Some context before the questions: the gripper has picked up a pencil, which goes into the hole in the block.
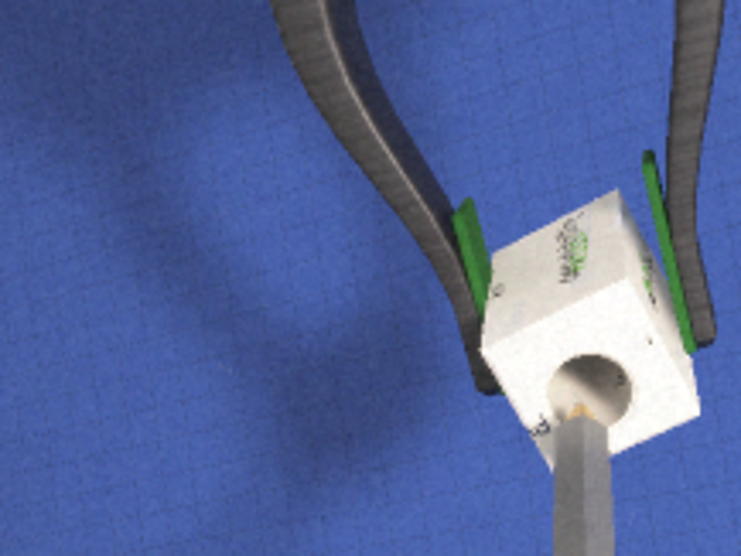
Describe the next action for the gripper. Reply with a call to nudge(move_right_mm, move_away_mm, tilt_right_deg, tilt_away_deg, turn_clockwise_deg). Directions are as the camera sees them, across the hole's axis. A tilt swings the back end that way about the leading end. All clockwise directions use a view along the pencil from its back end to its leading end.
nudge(1.5, -0.8, 0, 0, 0)

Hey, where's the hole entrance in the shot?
[589, 396]

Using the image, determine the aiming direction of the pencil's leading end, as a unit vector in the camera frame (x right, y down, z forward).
[0.11, -0.48, 0.87]

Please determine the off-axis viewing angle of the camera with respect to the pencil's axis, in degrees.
25°

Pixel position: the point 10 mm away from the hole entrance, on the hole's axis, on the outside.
[590, 423]

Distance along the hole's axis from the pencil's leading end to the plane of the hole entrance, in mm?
1 mm

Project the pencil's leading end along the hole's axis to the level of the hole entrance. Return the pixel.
[580, 401]
